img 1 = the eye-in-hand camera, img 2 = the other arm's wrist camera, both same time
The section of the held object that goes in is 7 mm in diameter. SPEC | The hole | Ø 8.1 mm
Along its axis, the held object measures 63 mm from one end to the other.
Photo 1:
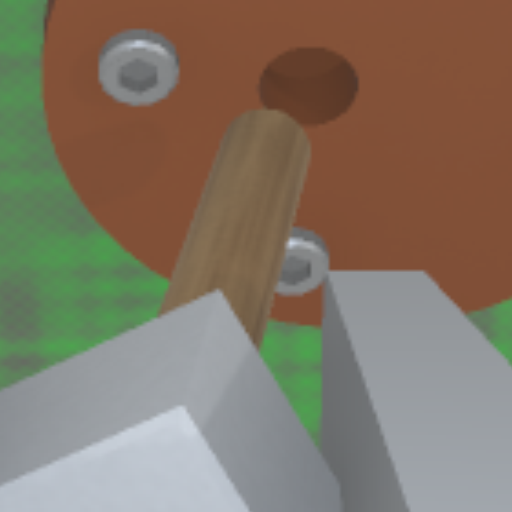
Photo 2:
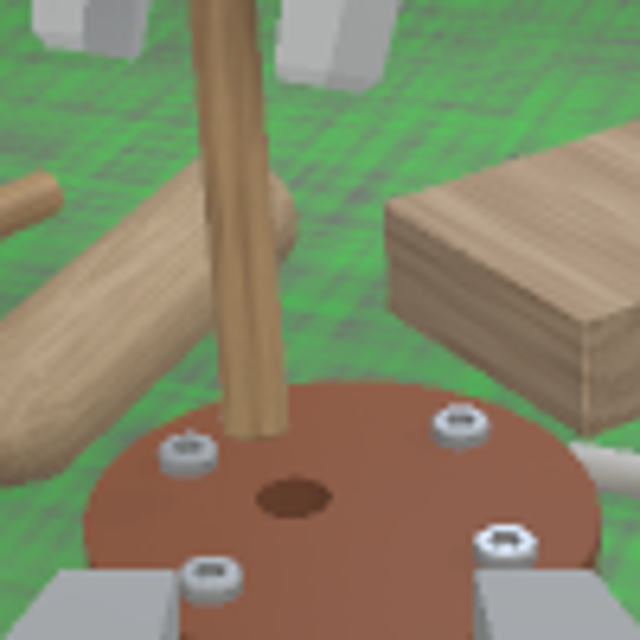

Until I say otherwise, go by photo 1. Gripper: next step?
Swing the held object's back end 8 deg right and 17 deg away from the camera, pivoting on its tip. Shift the held object 3.7 mm right. Then push it straight in.
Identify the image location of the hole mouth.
(308, 87)
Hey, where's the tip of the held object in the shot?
(266, 148)
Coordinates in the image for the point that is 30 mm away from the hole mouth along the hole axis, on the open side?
(334, 345)
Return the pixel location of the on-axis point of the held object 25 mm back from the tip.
(223, 287)
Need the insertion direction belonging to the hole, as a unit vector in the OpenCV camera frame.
[0.00, -0.61, 0.79]
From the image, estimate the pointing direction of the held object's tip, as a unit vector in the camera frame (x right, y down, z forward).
[0.17, -0.36, 0.92]
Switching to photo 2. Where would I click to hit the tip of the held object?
(256, 434)
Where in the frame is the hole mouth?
(293, 498)
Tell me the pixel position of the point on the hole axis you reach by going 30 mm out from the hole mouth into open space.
(281, 244)
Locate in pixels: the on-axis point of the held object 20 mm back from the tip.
(241, 245)
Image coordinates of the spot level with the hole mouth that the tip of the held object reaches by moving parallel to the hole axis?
(260, 493)
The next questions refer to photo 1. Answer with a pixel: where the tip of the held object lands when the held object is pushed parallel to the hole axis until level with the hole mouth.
(262, 91)
